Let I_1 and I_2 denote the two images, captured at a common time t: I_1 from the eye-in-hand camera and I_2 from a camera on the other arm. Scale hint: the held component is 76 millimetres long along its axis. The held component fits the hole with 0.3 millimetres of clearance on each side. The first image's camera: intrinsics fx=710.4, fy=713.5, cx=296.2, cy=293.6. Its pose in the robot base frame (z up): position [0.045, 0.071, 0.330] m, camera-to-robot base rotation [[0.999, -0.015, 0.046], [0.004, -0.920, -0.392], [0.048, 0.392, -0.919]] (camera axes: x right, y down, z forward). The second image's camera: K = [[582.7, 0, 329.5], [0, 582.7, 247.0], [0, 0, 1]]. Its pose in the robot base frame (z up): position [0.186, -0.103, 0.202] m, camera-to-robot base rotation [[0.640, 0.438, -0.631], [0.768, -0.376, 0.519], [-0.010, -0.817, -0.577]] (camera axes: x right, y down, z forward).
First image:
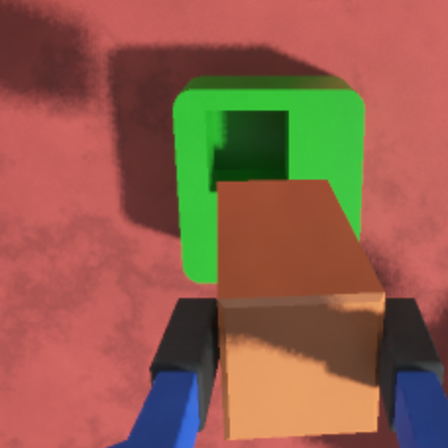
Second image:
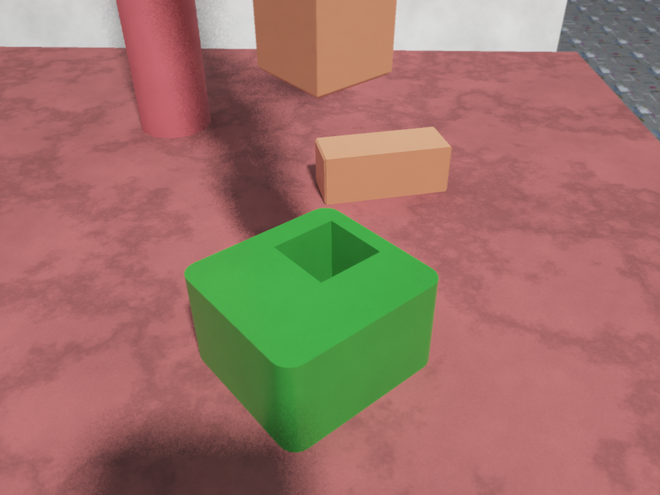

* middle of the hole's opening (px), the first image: [247, 152]
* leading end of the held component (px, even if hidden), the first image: [273, 231]
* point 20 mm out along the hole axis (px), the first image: [247, 164]
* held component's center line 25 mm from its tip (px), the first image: [280, 265]
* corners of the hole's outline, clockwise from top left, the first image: [205, 110], [288, 110], [288, 191], [208, 192]
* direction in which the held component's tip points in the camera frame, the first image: [-0.10, -0.42, 0.90]
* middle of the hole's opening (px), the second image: [326, 249]
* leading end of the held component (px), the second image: [324, 72]
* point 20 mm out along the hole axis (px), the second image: [325, 206]
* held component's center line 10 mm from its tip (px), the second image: [324, 40]
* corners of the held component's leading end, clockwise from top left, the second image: [263, 70], [329, 50], [386, 74], [318, 98]
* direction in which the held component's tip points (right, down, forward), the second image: [0.00, 0.78, 0.62]
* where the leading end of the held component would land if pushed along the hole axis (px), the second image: [327, 264]
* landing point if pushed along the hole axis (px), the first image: [269, 168]

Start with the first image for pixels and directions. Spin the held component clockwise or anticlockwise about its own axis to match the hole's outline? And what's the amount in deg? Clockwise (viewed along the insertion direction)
0 degrees

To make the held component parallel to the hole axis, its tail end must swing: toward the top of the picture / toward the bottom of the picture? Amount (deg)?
2 degrees up

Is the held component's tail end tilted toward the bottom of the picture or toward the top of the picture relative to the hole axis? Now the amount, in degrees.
2 degrees down

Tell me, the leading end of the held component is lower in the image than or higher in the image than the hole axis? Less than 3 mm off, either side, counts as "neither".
lower

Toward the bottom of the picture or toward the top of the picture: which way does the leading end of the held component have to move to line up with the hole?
up

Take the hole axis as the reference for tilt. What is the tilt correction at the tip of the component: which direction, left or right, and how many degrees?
Right, 3°
